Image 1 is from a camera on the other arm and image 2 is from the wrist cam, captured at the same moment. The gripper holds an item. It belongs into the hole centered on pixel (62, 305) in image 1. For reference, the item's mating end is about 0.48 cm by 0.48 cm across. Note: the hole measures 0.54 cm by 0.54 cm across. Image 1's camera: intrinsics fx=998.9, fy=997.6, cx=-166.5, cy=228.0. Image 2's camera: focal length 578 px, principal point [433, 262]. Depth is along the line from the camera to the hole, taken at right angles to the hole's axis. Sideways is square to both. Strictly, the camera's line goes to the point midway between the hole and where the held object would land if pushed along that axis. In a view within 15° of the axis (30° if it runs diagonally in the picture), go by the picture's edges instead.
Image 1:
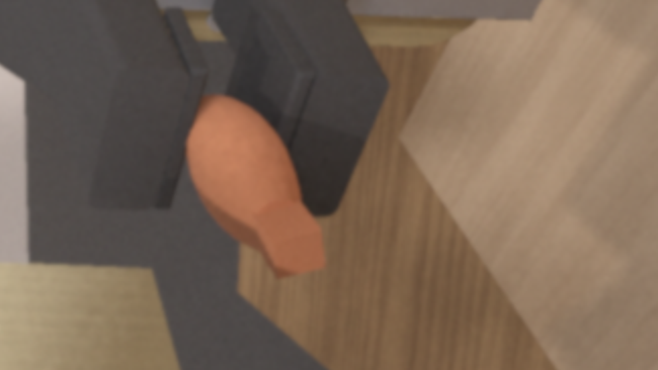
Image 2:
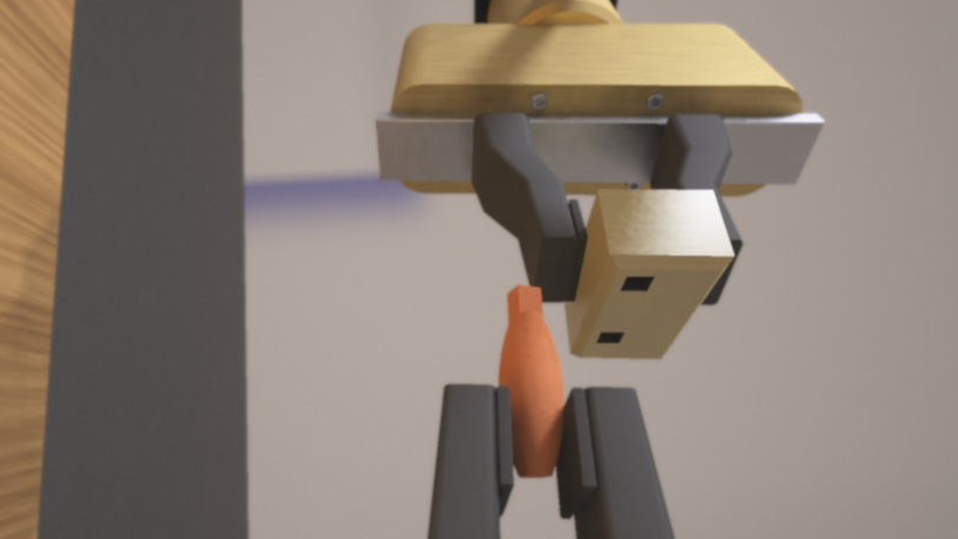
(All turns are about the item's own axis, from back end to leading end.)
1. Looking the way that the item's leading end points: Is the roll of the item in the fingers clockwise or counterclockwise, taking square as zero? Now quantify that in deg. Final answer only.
20° clockwise
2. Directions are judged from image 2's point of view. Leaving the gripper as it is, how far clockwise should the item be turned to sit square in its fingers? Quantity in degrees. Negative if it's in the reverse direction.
-20
